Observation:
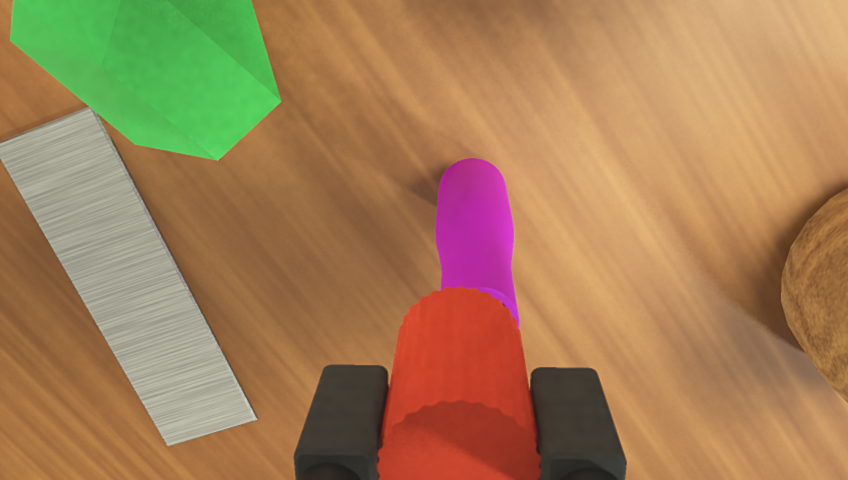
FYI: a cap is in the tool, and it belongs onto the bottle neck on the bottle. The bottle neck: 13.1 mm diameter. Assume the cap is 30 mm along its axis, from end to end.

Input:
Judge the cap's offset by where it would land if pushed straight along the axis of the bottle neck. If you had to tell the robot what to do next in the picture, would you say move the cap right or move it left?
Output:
I'd say move it right.
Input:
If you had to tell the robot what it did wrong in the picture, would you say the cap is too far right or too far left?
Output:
I'd say it's too far left.
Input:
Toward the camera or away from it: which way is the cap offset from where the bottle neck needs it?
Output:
Toward
